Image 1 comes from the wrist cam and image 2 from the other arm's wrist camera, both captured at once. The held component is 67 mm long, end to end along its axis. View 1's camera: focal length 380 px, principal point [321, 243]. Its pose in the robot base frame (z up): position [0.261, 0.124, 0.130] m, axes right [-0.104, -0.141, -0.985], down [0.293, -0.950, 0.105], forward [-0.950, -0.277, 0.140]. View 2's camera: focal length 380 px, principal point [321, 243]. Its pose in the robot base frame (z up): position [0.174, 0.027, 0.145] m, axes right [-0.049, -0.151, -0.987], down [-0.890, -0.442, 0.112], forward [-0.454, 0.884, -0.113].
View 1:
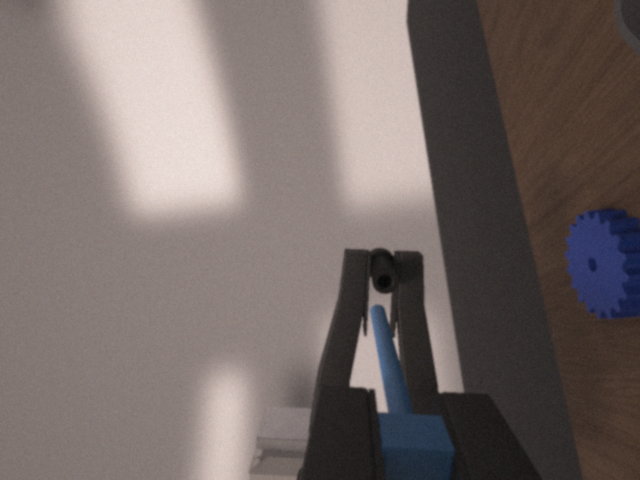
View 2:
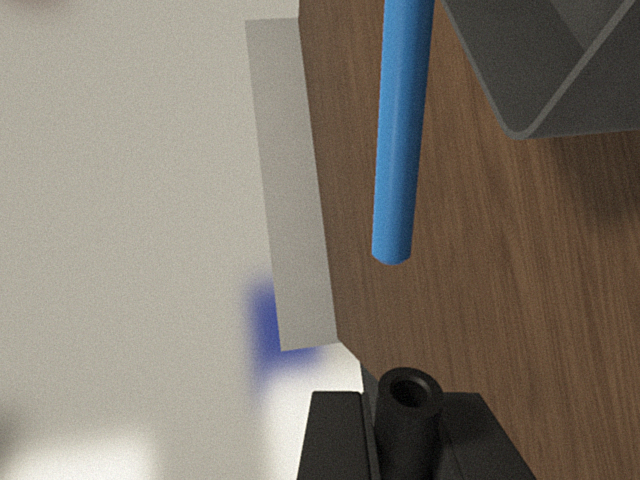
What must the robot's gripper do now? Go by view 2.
Tilt the held component's back end 4° toward the viewer, pivoting on its tip. Shift the held component 4.9 mm to the right and 1.7 mm away from the viewer. Then slide it straight in.
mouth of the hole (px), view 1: [385, 282]
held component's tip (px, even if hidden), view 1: [377, 310]
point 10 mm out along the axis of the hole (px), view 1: [388, 292]
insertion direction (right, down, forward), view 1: [0.05, -0.29, 0.96]
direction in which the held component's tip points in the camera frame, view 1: [0.06, -0.21, 0.98]
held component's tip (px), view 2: [390, 259]
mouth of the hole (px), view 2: [410, 390]
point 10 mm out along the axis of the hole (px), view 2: [418, 340]
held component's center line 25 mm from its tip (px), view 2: [407, 35]
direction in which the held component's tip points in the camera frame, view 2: [0.00, 0.93, 0.38]
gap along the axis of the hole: 23.2 mm
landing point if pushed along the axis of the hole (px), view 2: [377, 392]
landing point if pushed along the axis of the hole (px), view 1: [371, 282]
